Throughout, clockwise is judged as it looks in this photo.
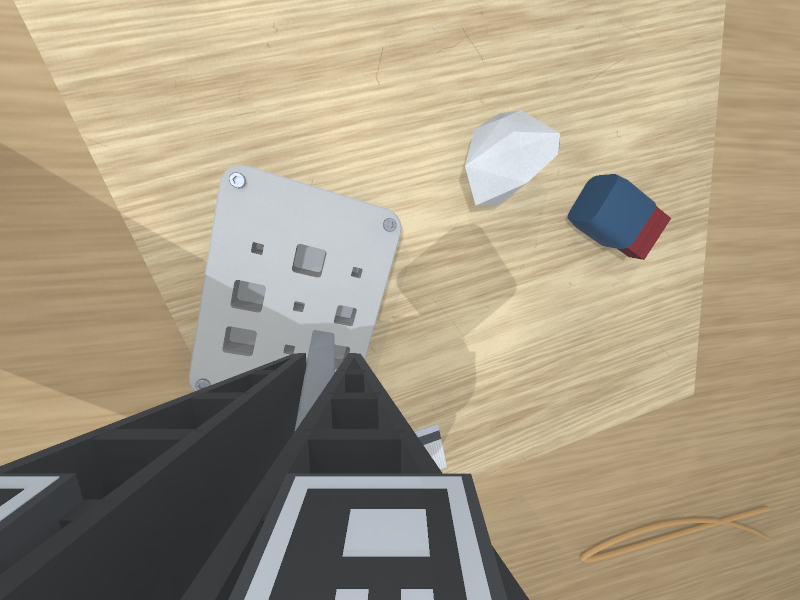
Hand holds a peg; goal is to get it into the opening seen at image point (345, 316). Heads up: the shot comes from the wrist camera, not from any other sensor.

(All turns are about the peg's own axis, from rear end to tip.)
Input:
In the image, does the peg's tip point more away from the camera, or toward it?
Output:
away
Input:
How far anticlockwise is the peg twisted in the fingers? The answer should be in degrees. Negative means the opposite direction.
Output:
-14
